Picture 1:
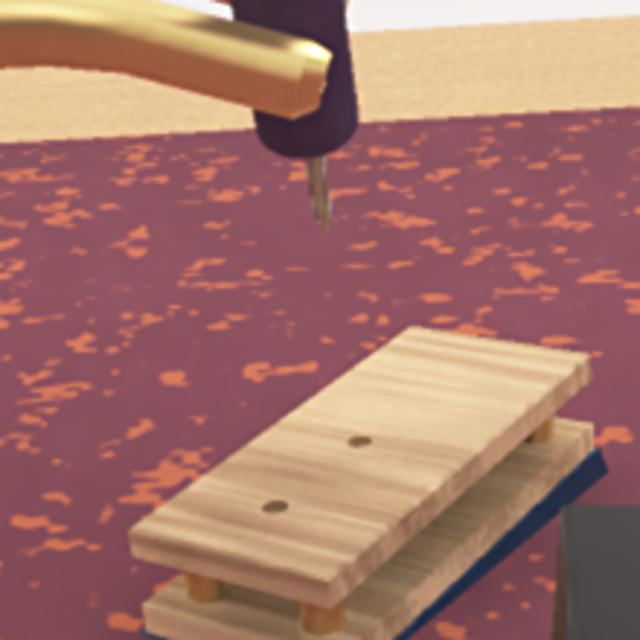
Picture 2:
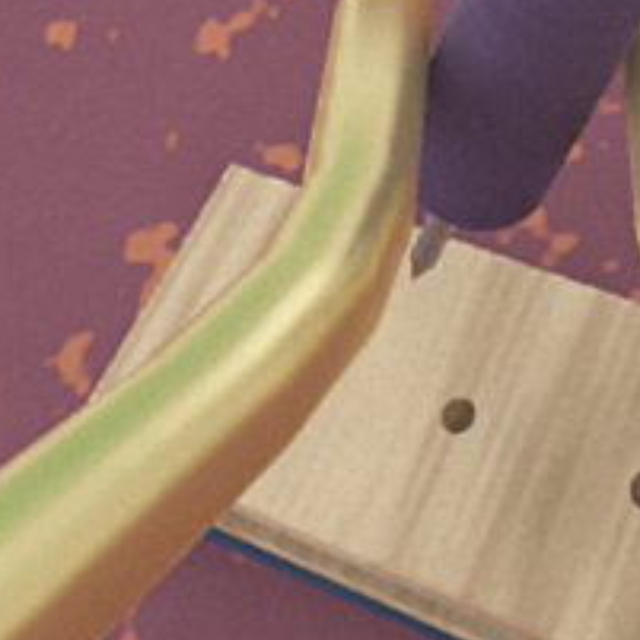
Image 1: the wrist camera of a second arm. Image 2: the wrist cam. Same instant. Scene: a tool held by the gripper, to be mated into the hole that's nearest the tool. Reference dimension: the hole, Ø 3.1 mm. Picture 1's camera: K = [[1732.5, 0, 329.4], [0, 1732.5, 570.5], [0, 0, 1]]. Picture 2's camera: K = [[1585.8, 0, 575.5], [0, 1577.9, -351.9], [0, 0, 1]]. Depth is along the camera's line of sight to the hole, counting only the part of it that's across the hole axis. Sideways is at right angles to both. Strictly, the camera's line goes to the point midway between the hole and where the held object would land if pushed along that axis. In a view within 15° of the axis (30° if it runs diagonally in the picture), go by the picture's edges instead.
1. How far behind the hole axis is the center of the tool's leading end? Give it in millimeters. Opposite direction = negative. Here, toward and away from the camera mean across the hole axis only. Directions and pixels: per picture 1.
-2
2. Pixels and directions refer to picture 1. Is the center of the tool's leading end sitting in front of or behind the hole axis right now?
In front
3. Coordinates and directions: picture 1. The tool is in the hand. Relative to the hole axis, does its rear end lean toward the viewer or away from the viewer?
Toward
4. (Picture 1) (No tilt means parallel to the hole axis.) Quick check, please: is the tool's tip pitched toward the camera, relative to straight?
No
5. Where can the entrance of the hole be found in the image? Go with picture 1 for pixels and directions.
[359, 441]
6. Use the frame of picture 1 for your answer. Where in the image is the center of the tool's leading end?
[326, 231]
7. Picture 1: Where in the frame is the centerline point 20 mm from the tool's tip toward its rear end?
[302, 93]
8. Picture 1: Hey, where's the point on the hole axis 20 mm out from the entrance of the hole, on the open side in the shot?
[342, 281]
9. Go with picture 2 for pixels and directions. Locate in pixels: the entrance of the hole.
[458, 415]
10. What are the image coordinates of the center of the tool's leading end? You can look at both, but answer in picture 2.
[412, 278]
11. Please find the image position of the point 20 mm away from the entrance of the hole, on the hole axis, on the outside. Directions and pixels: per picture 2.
[403, 311]
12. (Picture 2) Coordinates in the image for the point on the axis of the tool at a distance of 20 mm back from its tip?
[489, 127]
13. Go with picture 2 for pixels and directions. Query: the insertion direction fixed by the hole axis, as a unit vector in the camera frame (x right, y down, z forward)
[0.16, 0.72, 0.67]
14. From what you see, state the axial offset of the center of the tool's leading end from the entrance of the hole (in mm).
27
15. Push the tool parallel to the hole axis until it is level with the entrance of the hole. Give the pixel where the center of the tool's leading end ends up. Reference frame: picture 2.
[485, 422]
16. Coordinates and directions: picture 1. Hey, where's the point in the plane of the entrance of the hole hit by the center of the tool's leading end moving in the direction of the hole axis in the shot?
[349, 450]
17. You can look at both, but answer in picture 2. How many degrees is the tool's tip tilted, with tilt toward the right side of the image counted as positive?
-25°
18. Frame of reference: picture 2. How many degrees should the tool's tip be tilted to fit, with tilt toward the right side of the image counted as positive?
25°
